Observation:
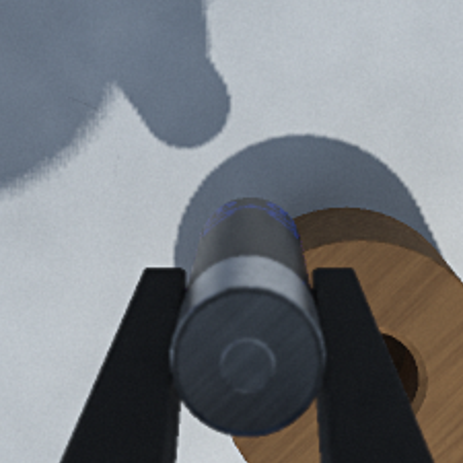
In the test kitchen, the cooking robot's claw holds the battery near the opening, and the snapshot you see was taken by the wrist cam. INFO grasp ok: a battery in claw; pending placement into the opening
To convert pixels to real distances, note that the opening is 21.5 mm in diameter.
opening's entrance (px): [371, 381]
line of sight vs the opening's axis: 21.0°
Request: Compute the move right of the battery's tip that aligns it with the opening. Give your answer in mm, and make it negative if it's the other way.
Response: +19.6
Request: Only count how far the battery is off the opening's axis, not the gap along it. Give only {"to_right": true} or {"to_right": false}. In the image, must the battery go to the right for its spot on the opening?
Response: {"to_right": true}
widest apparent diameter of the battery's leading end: 102 px
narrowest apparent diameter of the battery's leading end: 100 px
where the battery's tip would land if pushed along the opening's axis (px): [250, 235]
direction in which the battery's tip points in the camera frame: [0.00, -0.06, 1.00]
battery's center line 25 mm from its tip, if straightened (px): [249, 278]
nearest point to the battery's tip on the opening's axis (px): [377, 401]
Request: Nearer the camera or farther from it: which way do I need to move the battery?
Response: Farther from it.
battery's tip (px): [250, 247]
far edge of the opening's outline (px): [380, 428]
